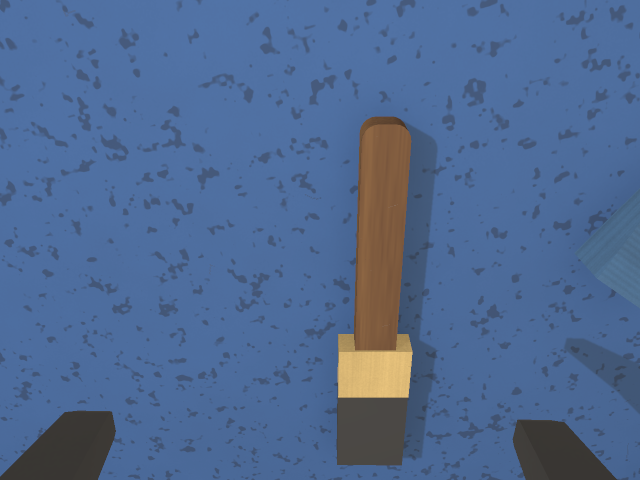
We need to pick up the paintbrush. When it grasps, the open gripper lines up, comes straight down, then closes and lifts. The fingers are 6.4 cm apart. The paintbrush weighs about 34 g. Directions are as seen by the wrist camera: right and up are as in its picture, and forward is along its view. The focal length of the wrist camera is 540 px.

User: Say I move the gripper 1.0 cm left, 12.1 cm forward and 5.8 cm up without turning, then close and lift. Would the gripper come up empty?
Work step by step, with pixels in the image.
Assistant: Open fingertips: (208, 165) and (374, 168)
Their height above the table: 0.5 cm
Way in: a finger hits the paintbrush at (376, 168).
Answer: Yes.

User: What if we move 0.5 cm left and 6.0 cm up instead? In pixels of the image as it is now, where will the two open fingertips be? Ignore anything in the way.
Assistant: (85, 45) and (486, 54)
